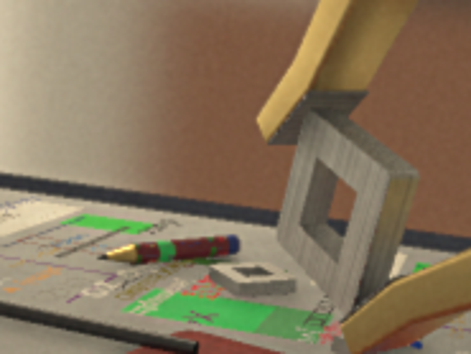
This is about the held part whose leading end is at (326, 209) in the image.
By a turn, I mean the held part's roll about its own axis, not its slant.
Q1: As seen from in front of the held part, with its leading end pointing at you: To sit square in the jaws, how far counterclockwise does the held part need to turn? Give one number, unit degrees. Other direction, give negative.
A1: -31
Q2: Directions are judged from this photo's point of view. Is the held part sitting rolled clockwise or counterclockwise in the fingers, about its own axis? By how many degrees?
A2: counterclockwise, 31 degrees
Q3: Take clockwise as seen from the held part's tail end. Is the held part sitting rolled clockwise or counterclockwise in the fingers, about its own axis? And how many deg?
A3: clockwise, 31 degrees
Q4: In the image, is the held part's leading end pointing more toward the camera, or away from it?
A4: toward
